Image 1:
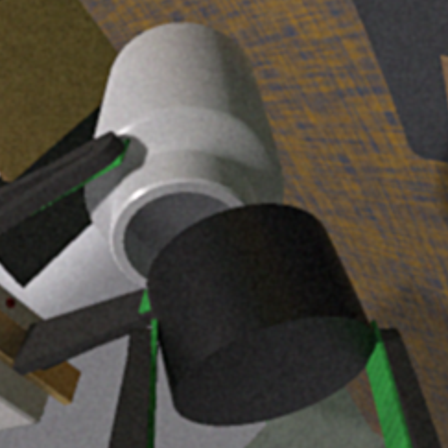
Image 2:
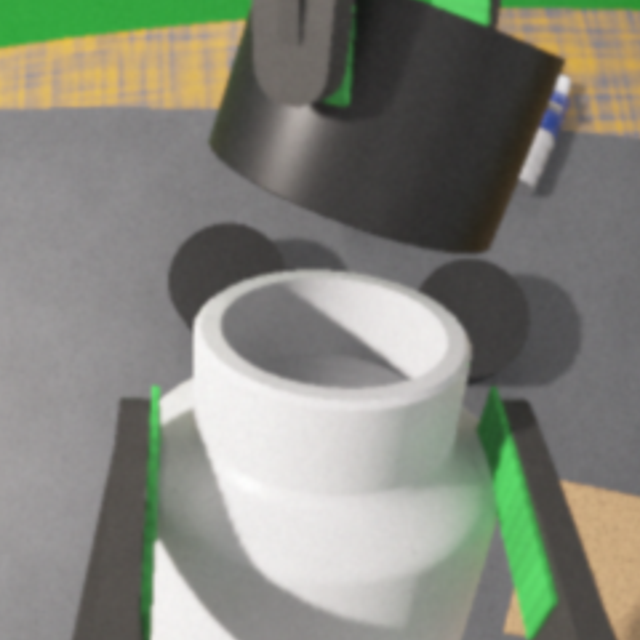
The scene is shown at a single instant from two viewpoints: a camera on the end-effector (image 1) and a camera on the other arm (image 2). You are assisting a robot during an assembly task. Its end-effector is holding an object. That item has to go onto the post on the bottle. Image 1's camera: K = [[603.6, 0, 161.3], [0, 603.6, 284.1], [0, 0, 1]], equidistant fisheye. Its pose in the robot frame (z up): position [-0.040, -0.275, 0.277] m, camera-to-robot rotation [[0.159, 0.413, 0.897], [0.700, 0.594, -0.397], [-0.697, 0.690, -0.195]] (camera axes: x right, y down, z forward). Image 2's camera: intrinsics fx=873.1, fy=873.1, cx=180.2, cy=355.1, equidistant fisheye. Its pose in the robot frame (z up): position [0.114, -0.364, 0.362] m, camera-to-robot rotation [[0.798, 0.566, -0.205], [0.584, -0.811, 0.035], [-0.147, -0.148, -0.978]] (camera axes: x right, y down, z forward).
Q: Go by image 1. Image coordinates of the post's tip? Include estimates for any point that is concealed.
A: [185, 244]

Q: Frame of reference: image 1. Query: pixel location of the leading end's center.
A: [239, 270]

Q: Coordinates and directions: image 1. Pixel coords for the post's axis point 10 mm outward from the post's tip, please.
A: [185, 268]

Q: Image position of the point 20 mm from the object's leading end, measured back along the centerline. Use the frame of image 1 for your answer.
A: [263, 338]

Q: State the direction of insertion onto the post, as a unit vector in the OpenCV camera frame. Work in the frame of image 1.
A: [0.02, -0.67, 0.74]

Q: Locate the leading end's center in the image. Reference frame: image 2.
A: [352, 187]

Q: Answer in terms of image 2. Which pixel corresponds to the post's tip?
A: [333, 327]

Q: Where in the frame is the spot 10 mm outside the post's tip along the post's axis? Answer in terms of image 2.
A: [339, 266]

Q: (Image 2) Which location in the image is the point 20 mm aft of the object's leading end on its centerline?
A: [395, 67]

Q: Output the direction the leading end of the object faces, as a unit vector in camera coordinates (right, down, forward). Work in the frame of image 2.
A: [-0.28, 0.85, 0.44]

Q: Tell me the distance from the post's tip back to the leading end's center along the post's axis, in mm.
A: 17.2

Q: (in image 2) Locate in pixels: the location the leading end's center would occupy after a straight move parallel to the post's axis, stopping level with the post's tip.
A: [343, 287]

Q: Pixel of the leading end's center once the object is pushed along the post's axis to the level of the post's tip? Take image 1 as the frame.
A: [234, 227]

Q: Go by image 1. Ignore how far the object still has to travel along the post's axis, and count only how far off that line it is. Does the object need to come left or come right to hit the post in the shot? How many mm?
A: Left, 13.5 mm

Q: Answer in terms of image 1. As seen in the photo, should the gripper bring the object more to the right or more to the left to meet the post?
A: It should bring it more to the left.

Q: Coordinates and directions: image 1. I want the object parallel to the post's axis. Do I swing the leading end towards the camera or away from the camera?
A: away

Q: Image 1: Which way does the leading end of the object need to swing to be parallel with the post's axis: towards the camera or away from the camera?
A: away

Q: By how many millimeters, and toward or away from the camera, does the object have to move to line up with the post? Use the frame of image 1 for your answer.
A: 4.5 mm away from the camera.

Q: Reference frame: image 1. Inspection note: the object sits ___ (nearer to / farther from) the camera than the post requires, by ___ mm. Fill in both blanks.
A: Nearer to, 4.5 mm

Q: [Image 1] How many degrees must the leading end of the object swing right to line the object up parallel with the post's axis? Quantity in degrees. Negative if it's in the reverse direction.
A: 11
